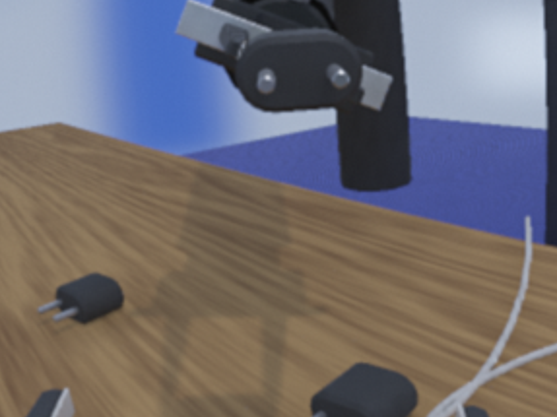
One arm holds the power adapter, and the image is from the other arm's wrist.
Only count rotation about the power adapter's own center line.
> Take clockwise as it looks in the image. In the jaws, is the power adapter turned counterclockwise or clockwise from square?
Counterclockwise

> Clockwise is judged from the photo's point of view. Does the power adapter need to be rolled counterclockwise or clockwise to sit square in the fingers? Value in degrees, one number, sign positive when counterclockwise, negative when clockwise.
-25.0

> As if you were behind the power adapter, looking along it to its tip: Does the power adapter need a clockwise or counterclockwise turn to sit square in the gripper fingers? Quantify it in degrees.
Counterclockwise, 25.0°

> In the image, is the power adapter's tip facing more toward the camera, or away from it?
Toward
